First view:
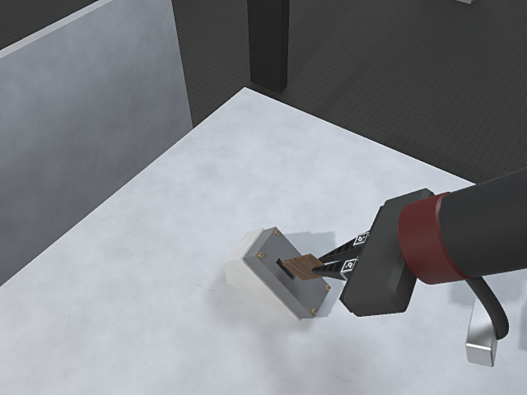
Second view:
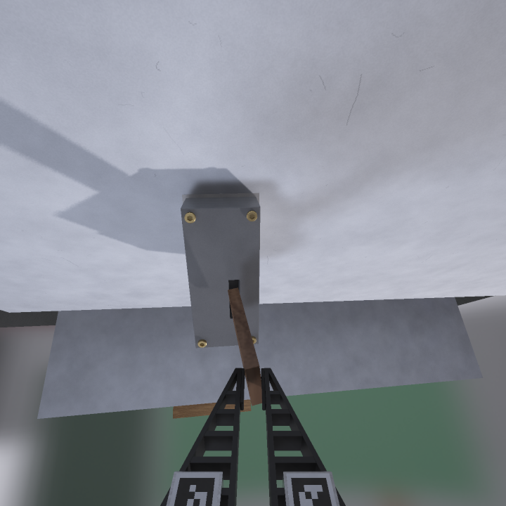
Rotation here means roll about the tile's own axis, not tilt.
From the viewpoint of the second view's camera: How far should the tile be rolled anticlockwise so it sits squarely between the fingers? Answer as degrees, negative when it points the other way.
-5
